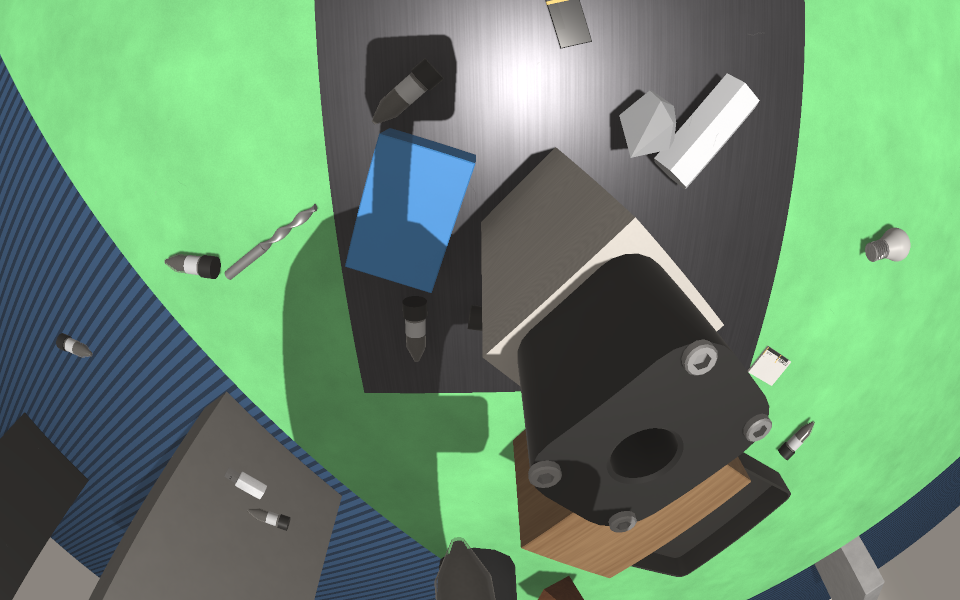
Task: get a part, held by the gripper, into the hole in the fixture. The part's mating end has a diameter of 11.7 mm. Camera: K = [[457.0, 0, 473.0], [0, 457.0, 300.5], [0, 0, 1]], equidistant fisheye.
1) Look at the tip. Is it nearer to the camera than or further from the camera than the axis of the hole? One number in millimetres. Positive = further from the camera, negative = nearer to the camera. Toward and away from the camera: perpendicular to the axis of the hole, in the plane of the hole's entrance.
+10.5

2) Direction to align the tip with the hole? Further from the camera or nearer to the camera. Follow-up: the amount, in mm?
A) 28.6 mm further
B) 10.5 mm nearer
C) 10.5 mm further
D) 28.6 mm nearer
B

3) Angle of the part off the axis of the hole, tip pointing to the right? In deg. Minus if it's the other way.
-8

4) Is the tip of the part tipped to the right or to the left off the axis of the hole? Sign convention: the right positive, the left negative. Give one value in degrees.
-8

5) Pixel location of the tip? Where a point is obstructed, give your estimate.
(457,540)

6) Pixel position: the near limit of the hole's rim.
(647,432)

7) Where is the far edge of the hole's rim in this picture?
(644,480)

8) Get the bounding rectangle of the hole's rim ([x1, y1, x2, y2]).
[611, 431, 679, 481]

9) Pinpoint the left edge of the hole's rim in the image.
(611,464)

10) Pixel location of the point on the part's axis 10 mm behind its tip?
(462,578)

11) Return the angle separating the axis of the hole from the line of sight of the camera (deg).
51°

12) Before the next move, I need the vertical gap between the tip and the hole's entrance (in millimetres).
6.7 mm

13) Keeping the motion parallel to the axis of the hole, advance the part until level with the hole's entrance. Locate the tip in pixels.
(458,516)

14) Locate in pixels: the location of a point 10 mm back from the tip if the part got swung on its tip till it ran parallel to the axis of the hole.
(456,579)

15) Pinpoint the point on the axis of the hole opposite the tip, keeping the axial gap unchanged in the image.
(654,481)
